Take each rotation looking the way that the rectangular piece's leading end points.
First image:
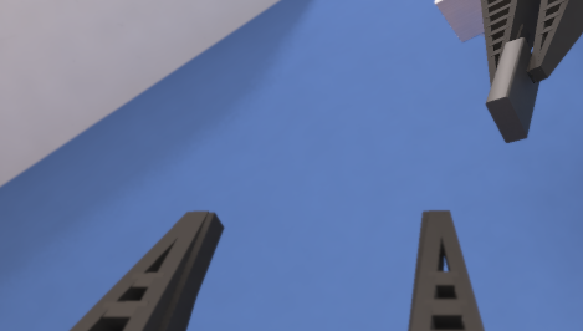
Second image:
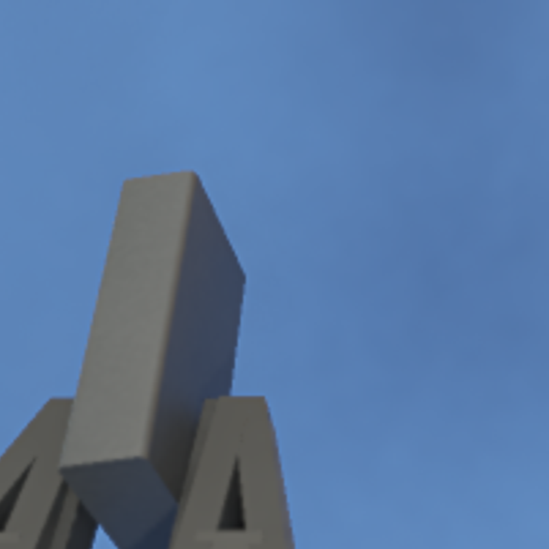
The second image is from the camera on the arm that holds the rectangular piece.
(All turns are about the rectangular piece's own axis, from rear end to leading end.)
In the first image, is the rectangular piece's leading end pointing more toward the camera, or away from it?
Toward
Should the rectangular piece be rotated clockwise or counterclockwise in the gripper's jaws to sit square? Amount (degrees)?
Clockwise, 7.0°
